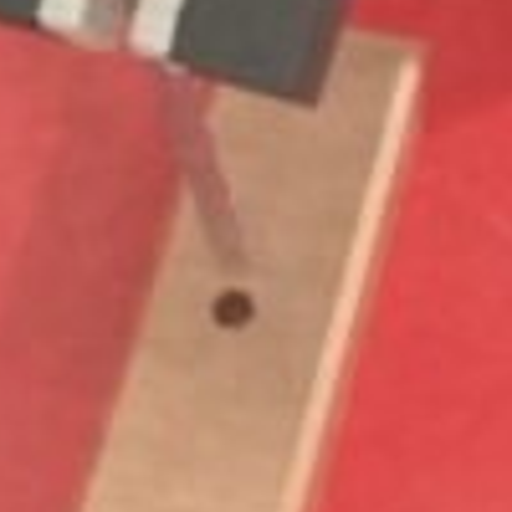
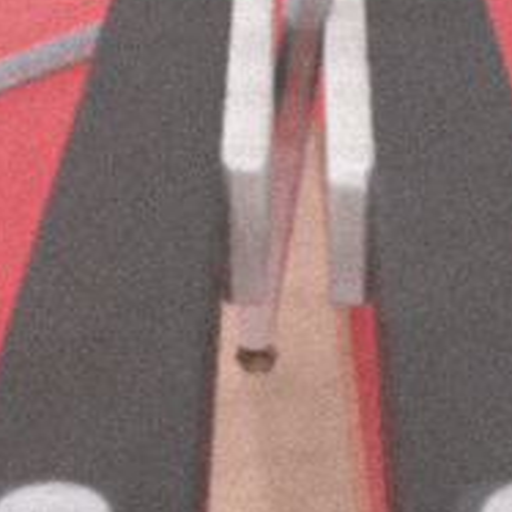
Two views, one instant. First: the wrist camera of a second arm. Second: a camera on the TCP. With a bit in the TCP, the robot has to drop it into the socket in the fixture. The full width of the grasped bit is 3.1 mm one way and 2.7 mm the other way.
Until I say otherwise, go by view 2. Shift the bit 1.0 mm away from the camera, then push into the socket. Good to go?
Not yet. Tilt the bit's back end 6 degrees left, pivoting on its tip. Roll it 5 degrees counterclockwise, as seen from its back end. Then make that move, and slide it straight in.
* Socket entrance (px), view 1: (233, 309)
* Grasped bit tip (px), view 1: (235, 264)
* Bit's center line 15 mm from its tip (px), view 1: (199, 155)
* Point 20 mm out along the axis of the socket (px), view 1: (215, 169)
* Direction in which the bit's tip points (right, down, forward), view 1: [0.11, 0.42, 0.90]
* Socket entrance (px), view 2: (257, 355)
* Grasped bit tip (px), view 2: (254, 335)
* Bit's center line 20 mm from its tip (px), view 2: (277, 193)
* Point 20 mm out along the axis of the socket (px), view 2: (252, 227)
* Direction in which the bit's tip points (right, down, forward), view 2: [-0.13, 0.56, 0.81]
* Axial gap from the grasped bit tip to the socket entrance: 5.4 mm
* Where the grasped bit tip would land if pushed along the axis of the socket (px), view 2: (255, 366)
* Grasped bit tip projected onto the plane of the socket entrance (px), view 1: (239, 298)
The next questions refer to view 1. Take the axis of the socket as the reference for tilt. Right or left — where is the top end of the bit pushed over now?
It is pushed over to the left.
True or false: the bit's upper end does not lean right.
true
